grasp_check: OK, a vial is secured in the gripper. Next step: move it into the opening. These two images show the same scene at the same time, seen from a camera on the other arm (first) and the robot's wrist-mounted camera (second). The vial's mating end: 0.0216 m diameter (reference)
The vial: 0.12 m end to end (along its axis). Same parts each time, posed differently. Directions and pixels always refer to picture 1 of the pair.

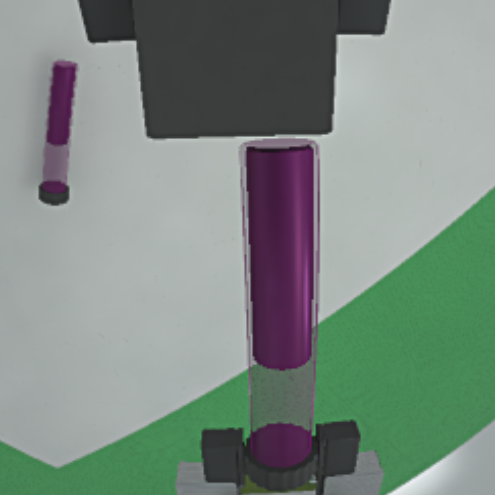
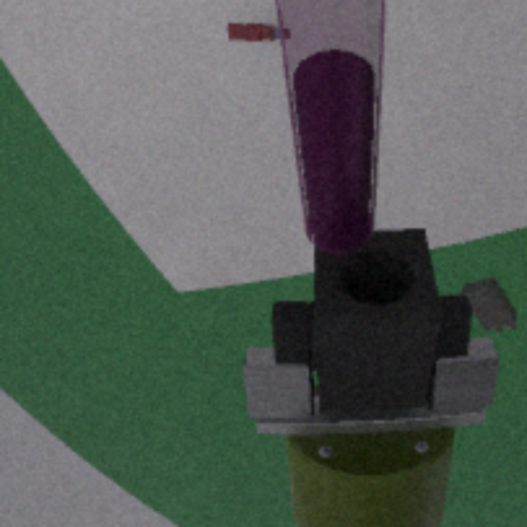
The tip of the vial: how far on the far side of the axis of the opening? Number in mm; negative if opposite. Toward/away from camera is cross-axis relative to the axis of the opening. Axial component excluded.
8.6
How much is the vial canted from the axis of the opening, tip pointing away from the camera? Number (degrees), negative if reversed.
17
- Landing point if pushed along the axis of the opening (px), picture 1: (279, 96)

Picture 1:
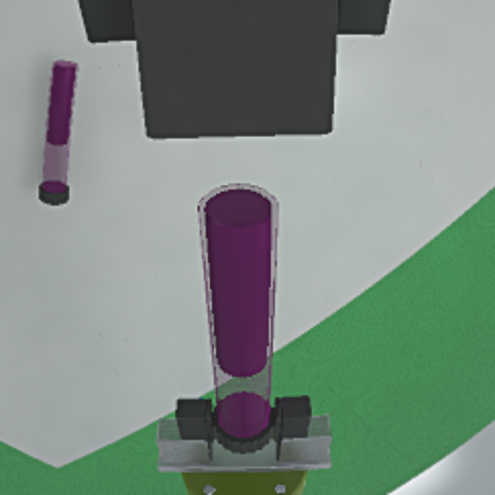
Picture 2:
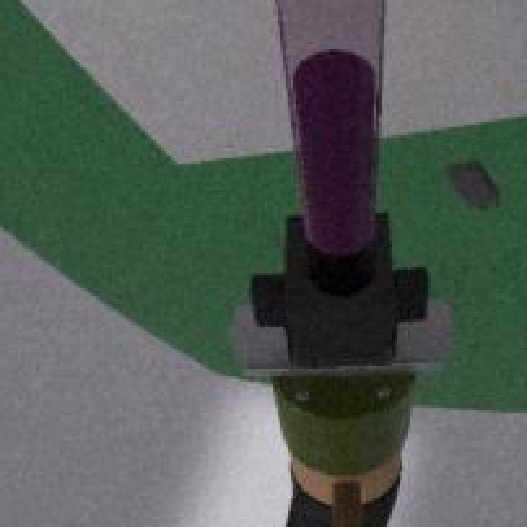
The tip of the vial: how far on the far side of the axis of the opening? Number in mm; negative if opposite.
0.0
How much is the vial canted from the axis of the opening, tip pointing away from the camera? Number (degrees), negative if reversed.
0
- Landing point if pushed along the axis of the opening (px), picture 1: (235, 108)

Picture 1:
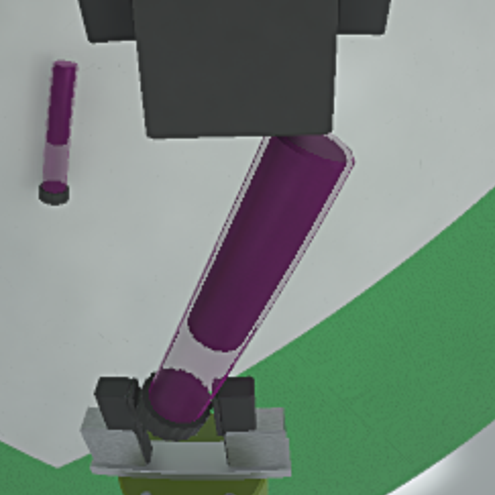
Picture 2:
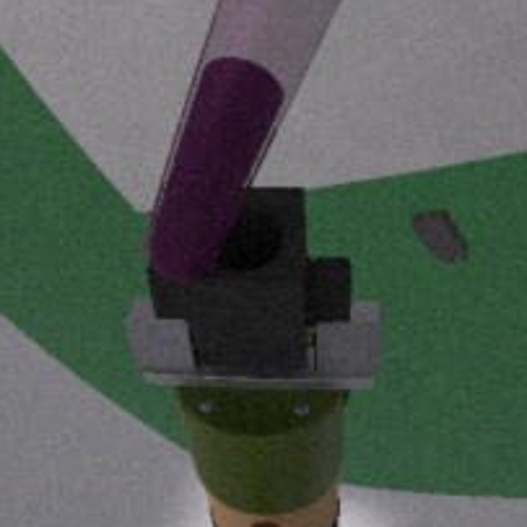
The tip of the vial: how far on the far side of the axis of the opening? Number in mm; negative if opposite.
-8.2
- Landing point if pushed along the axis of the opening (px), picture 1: (315, 122)
